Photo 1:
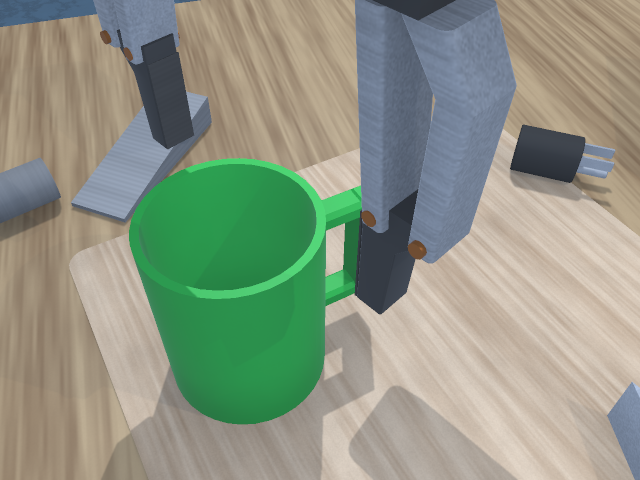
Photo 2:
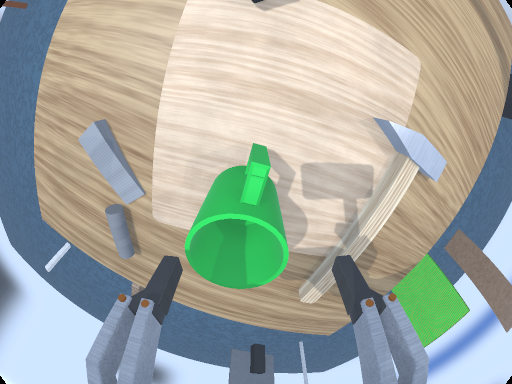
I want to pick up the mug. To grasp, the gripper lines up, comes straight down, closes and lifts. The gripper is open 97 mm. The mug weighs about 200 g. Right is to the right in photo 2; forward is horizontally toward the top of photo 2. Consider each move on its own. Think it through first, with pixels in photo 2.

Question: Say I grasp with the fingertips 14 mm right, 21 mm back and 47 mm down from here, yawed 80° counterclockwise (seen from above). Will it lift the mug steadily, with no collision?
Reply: Open fingertips: [262, 278] and [287, 193]
Their height above the table: 57 mm
Way in: clear.
The fingers overlap it by 33 mm from their tips.
They meet a corner or a slope.
That's too steep for friction to hold.
Answer: No.

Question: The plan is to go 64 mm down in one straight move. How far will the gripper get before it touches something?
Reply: Path of the gripper's tip: [257, 267] to [257, 212]
Height above the table: 104 mm to 40 mm
After 15 mm, a finger hits the mug at [187, 251].
Answer: About 15 mm
